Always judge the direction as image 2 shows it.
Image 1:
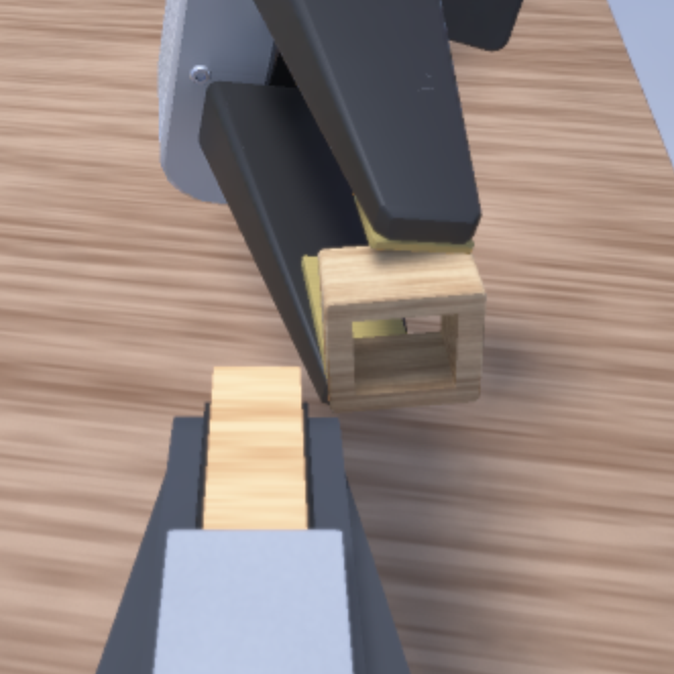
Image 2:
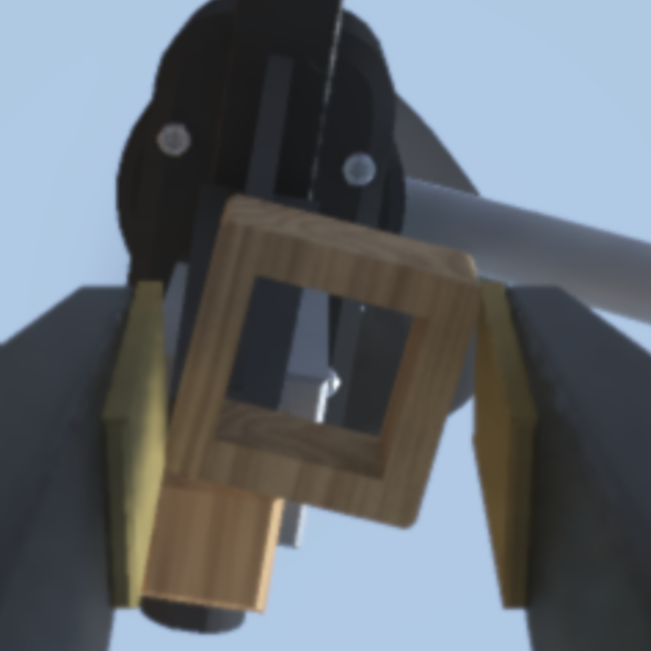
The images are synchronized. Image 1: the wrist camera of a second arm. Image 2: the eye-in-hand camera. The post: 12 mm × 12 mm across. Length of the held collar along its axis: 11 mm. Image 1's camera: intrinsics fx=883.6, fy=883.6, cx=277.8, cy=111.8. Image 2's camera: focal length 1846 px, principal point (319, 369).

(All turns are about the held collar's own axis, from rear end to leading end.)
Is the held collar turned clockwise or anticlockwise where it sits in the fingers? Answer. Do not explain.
Clockwise
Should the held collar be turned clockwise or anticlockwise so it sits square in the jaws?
Anticlockwise
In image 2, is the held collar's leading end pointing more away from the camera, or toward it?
Away
